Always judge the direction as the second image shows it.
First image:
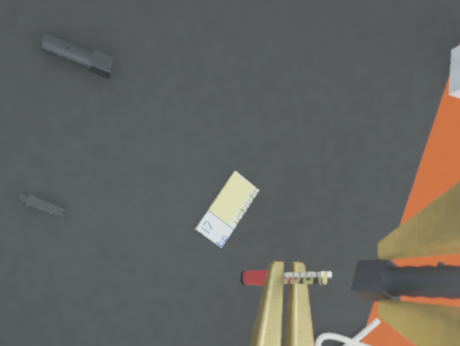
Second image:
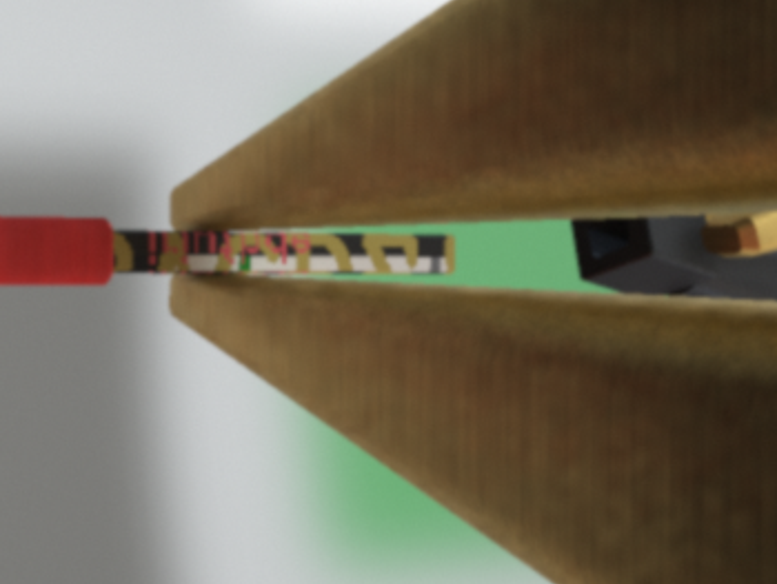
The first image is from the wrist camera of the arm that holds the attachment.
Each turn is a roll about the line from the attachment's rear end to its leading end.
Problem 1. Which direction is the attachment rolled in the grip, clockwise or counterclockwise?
Counterclockwise
